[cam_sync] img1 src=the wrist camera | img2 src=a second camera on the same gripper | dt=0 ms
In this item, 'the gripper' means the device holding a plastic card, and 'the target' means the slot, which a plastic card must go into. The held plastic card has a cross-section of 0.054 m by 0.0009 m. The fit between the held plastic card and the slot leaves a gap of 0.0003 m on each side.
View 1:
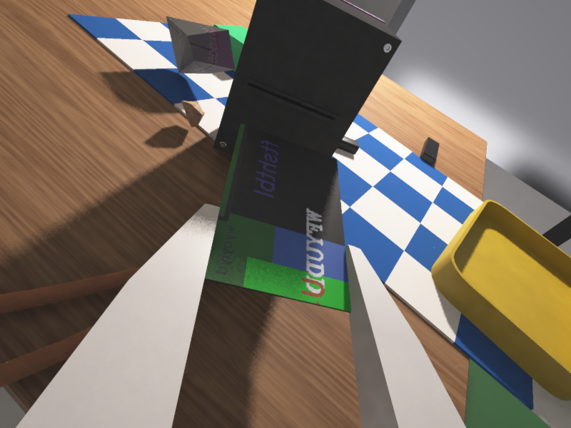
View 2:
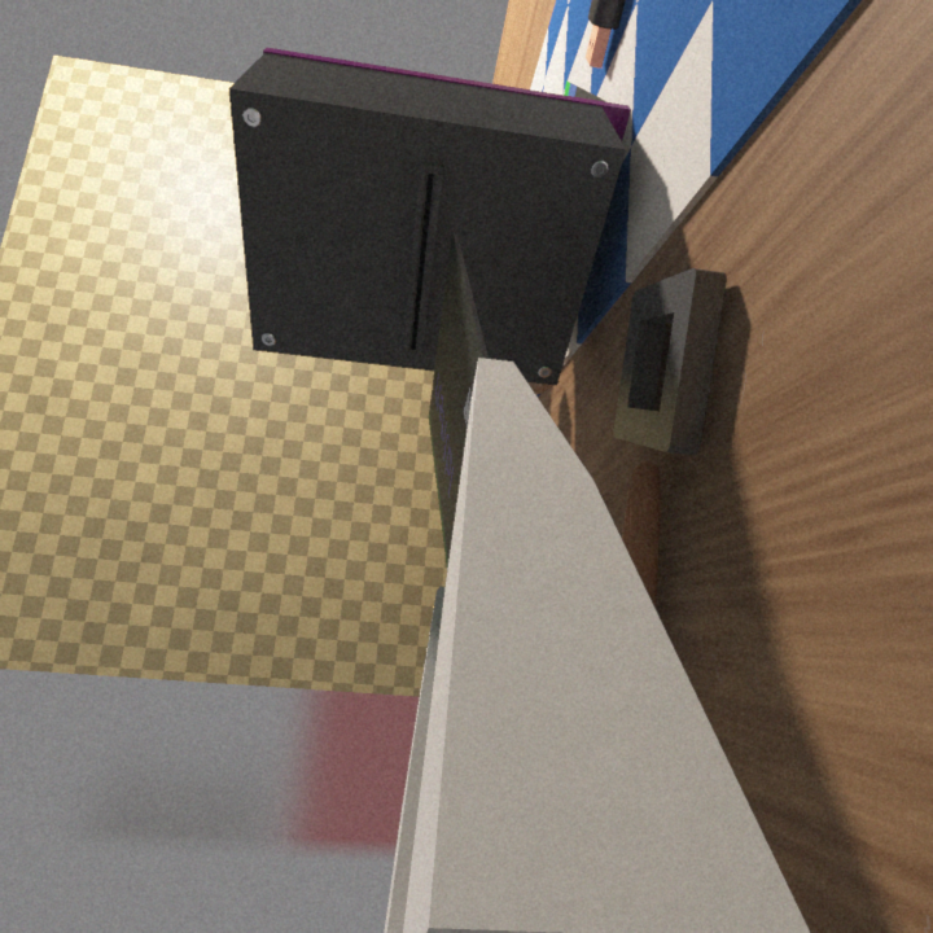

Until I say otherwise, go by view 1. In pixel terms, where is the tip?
(290,142)

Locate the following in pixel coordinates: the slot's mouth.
(292,102)

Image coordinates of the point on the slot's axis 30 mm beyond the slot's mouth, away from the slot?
(293,127)

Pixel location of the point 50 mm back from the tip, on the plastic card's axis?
(286,215)

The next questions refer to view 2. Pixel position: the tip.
(440,333)

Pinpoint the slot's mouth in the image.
(421,271)

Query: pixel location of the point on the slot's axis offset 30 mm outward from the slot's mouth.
(415,325)

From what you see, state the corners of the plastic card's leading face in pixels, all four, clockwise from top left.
(451,235), (455,235), (431,413), (428,412)

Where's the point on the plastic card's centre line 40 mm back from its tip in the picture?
(458,438)

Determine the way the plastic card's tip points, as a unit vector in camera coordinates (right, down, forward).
[-0.12, -0.69, 0.71]

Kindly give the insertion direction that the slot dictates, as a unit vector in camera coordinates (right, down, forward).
[0.00, -0.68, 0.73]

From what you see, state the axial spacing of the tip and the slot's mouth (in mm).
34 mm

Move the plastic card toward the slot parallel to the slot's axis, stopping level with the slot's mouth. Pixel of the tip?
(443,270)

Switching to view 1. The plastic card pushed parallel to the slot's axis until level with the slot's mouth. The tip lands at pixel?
(289,112)

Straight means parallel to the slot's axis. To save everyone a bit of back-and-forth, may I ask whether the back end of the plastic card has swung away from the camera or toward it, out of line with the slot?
Away

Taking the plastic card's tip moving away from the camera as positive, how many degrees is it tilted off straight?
-6°

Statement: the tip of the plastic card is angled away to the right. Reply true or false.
true

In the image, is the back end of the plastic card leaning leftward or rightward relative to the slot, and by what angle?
Leftward, 3°

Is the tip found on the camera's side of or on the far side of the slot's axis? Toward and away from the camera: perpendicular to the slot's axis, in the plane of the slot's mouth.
far side

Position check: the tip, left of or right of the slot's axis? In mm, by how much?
left, 2 mm

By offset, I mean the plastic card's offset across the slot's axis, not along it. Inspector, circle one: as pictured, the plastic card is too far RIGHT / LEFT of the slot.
Left
